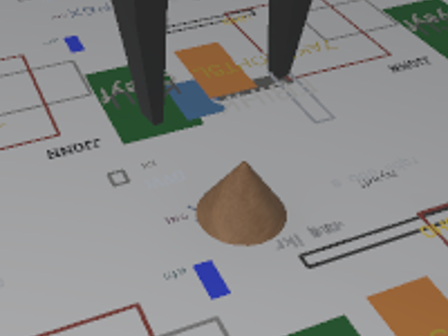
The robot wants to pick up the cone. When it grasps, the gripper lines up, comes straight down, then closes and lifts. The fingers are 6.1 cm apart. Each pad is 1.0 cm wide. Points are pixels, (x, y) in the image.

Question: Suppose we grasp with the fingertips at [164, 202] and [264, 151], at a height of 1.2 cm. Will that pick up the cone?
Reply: No.
